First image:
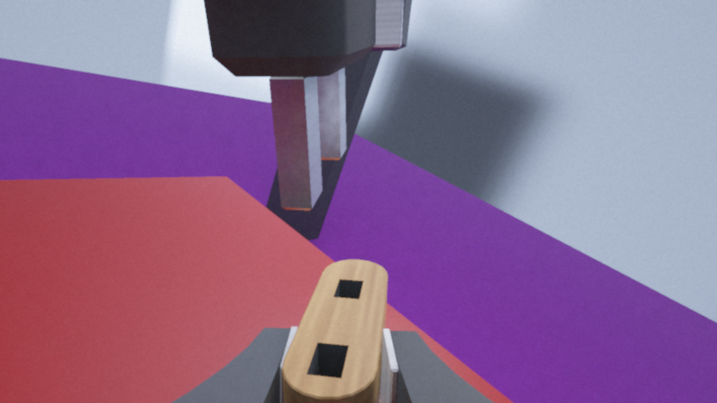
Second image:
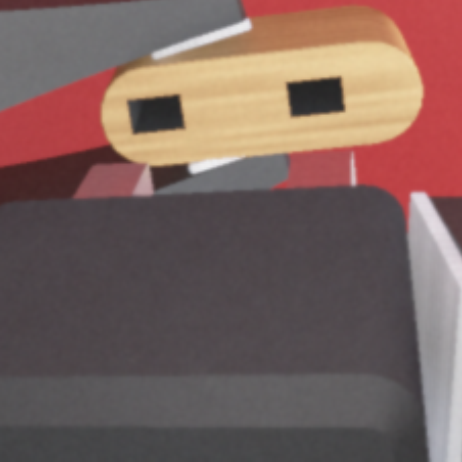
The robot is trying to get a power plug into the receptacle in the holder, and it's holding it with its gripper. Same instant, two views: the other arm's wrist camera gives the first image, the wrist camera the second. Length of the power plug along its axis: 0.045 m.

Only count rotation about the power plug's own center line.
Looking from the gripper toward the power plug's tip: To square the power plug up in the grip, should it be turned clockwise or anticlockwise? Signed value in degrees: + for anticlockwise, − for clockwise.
-9
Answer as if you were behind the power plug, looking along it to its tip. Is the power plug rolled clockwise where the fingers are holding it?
no
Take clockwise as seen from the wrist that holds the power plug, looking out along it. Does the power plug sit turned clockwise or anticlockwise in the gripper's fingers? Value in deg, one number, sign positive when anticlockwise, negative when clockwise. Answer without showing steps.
9
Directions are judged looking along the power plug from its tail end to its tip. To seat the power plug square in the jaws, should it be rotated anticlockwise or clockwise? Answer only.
clockwise
